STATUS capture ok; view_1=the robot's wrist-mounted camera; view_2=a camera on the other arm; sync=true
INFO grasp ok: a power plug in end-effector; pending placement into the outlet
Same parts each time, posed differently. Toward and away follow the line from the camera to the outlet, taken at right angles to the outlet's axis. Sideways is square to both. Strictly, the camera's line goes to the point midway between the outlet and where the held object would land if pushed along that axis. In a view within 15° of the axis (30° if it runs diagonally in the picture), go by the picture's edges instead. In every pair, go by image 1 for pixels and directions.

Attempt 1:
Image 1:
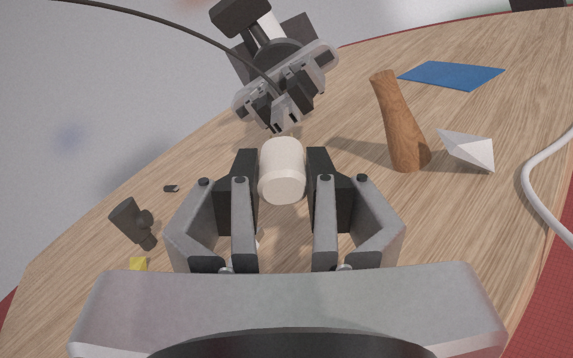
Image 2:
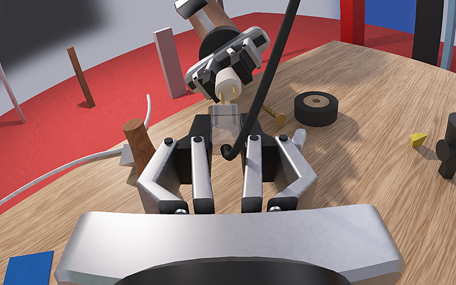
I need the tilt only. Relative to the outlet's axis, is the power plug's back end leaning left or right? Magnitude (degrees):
0 degrees
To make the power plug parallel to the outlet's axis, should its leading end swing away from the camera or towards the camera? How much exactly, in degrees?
0 degrees
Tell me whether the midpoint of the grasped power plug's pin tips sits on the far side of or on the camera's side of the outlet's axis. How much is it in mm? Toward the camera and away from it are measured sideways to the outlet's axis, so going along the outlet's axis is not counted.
far side, 1.8 mm
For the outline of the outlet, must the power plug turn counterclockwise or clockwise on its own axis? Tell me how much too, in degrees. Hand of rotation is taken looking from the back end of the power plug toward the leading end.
counterclockwise, 26 degrees
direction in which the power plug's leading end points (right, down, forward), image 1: [-0.02, -0.51, 0.86]
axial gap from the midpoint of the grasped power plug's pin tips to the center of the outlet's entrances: 21.6 mm

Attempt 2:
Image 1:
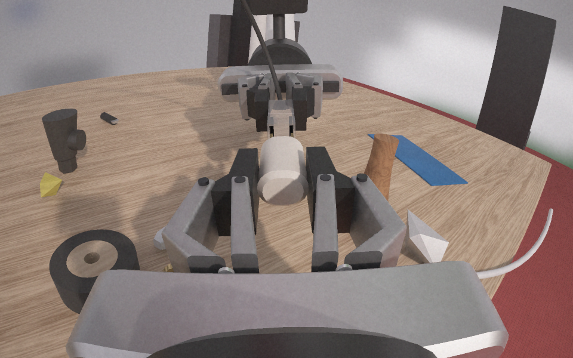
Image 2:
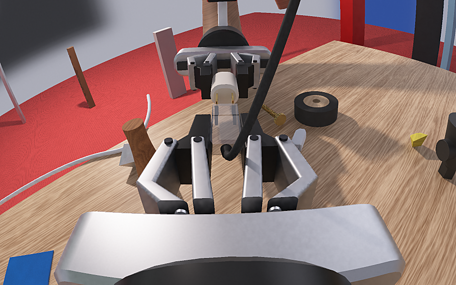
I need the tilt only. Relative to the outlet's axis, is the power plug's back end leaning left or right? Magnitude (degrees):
0 degrees
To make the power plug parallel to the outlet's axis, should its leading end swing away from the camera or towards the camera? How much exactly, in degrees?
0 degrees
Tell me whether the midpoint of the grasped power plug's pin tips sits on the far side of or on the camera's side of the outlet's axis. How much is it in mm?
far side, 0.1 mm
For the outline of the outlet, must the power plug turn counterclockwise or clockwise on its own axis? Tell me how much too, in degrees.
0 degrees
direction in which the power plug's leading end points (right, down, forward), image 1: [-0.02, -0.52, 0.85]
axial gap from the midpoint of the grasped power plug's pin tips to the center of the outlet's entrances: 10.0 mm

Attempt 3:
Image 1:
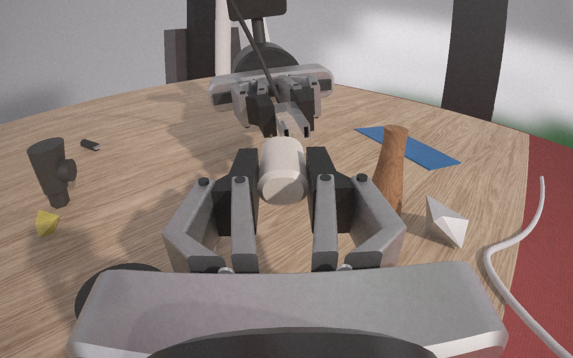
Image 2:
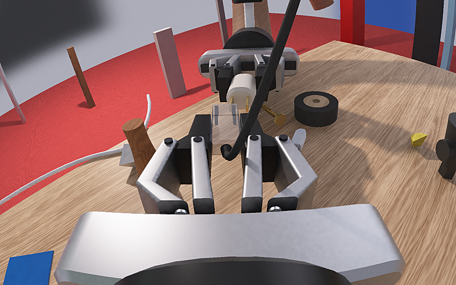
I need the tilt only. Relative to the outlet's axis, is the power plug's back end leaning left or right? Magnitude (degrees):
left, 8 degrees
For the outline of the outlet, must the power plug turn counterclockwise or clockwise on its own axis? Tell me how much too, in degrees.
counterclockwise, 4 degrees
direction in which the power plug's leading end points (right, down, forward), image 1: [-0.02, -0.51, 0.86]
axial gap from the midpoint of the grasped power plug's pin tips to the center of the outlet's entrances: 3.0 mm

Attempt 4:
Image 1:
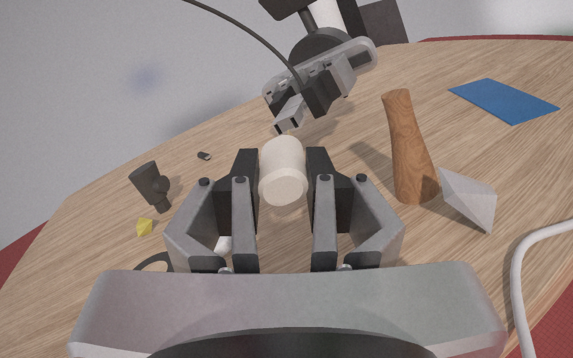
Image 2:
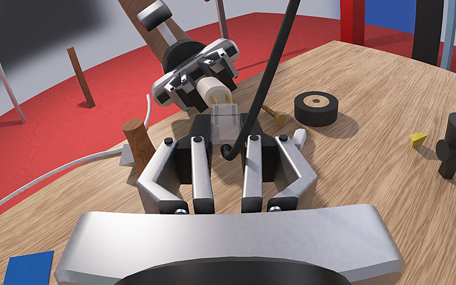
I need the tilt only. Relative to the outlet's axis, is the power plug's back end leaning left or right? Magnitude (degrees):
right, 12 degrees
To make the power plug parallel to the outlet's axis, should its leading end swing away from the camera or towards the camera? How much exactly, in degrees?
towards, 11 degrees
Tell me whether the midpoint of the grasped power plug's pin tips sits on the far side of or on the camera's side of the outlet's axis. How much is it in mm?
far side, 0.8 mm
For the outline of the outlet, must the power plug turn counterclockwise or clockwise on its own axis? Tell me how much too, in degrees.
counterclockwise, 1 degree
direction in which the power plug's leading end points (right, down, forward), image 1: [-0.02, -0.51, 0.86]
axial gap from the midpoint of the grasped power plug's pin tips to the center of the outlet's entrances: 14.5 mm

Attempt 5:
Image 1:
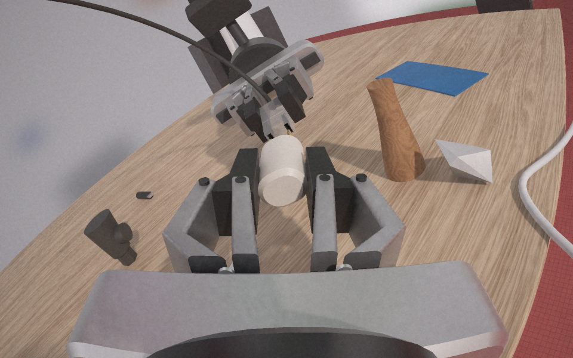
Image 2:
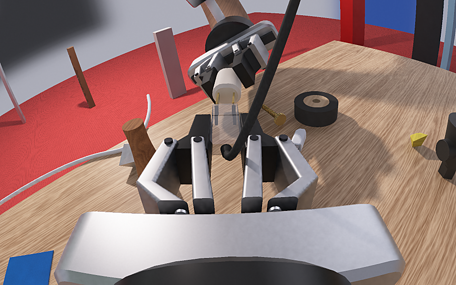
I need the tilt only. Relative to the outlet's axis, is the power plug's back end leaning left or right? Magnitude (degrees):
left, 6 degrees
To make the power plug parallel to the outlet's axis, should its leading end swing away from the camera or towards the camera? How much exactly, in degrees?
towards, 3 degrees
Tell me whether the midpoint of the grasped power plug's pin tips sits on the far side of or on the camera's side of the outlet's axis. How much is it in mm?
camera's side, 0.2 mm
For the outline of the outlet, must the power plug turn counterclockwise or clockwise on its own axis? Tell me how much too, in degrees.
counterclockwise, 1 degree
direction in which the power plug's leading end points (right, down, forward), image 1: [-0.02, -0.51, 0.86]
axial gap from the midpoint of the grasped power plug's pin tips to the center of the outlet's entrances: 7.6 mm

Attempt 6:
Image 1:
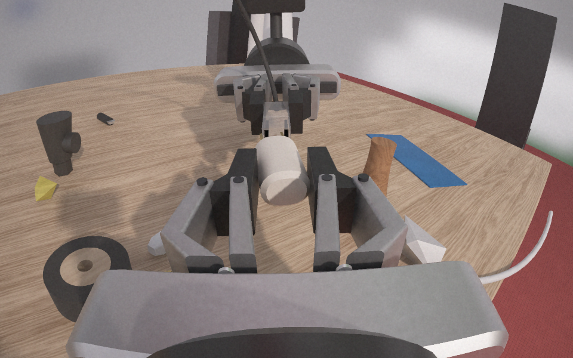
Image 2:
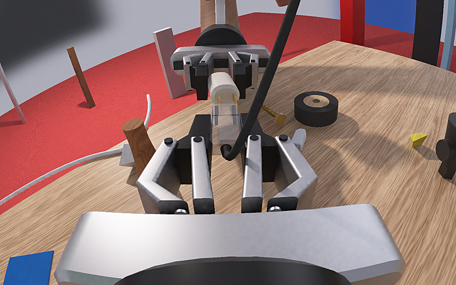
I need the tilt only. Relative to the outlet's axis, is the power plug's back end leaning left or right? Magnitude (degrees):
right, 8 degrees
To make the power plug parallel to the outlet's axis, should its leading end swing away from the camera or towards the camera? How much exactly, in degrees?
0 degrees
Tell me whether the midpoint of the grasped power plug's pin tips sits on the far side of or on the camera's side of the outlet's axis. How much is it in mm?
camera's side, 1.3 mm
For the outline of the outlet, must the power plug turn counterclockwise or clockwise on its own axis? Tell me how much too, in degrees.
0 degrees
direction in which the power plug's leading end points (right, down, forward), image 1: [-0.16, -0.53, 0.83]
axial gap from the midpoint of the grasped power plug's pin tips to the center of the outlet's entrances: 5.4 mm
